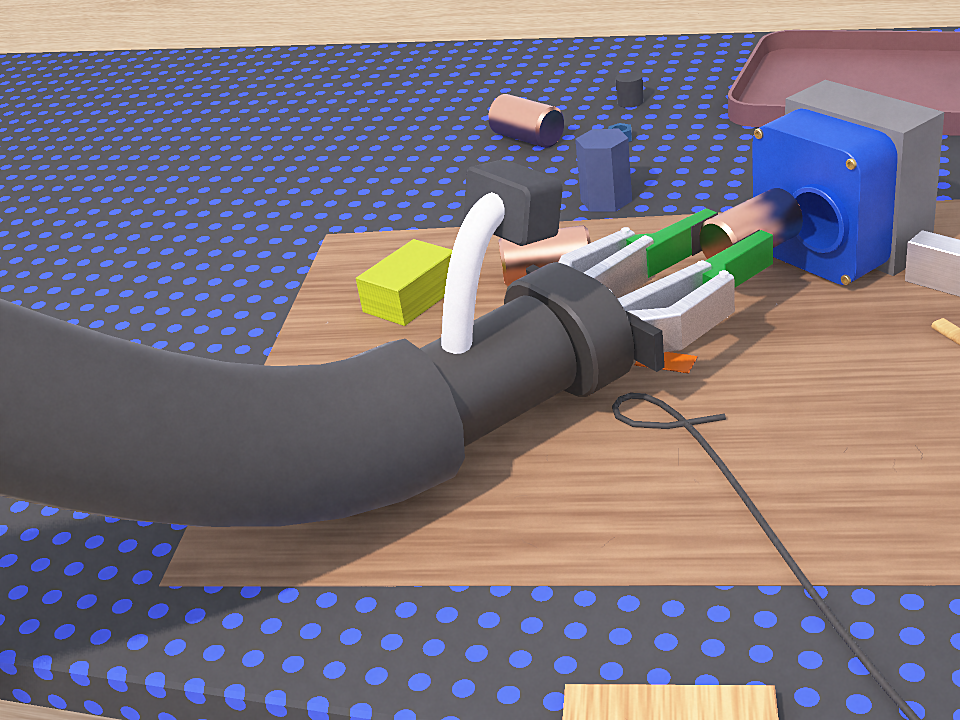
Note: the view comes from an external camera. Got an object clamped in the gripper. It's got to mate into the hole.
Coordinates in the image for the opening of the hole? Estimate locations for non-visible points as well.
(814, 220)
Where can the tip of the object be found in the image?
(784, 212)
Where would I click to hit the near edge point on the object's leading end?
(798, 204)
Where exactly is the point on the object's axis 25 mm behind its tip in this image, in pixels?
(752, 228)
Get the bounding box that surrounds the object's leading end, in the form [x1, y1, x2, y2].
[767, 190, 802, 233]
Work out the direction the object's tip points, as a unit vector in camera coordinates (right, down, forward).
[0.80, -0.40, 0.44]
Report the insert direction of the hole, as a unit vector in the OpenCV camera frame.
[0.80, -0.42, 0.44]
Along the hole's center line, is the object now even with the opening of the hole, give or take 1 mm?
Yes
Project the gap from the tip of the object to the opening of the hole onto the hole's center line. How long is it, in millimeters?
0 mm
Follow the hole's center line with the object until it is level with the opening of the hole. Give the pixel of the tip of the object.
(784, 211)
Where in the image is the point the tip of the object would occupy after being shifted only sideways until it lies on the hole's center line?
(814, 220)
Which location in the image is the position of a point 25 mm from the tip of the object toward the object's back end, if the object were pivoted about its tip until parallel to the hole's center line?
(752, 229)
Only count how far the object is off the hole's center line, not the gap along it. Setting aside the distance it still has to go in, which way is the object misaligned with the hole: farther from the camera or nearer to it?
Farther
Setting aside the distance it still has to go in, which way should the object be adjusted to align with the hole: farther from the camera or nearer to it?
Nearer
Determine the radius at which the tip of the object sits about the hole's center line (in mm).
21
